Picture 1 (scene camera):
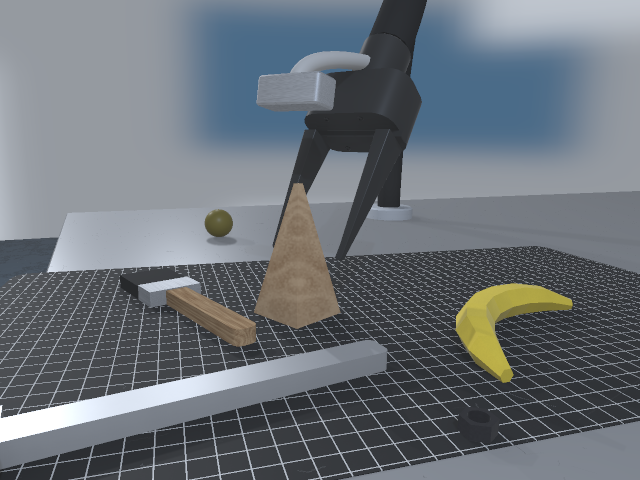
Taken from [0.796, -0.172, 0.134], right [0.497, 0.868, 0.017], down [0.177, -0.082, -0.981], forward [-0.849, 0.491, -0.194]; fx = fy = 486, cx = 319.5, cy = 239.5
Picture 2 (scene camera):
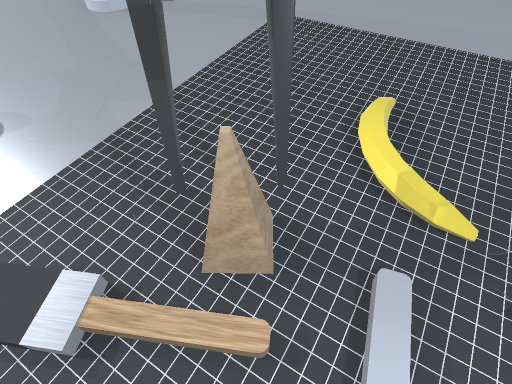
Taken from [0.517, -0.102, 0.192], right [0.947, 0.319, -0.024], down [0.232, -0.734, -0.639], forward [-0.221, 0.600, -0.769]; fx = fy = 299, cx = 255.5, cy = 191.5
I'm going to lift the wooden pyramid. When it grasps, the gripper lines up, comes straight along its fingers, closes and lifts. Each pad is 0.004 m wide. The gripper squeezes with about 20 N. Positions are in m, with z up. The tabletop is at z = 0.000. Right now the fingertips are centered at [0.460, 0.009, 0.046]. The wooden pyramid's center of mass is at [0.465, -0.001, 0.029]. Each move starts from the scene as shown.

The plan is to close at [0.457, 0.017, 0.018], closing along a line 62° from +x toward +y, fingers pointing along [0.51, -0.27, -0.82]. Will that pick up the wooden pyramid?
No.

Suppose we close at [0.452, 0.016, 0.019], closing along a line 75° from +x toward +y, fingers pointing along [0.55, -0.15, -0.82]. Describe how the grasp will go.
It slips out as the fingers close.

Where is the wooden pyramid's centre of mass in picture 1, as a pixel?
[297, 278]

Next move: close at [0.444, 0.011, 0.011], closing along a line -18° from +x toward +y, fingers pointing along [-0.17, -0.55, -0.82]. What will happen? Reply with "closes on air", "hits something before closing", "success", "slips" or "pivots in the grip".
hits something before closing

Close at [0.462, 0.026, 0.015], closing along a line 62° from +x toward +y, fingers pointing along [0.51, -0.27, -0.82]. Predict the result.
A finger hits the wooden pyramid on the way in.

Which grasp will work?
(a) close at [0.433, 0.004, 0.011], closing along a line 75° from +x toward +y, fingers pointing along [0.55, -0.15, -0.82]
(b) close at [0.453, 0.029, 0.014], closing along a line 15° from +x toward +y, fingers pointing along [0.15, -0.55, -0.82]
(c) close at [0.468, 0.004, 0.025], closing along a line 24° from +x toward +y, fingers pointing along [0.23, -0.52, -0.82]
(c)

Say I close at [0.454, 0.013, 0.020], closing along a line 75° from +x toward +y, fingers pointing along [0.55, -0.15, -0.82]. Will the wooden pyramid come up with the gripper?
No

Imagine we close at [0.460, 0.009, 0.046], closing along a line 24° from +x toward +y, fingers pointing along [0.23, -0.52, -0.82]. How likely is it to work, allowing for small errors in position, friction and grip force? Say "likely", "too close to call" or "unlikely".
likely
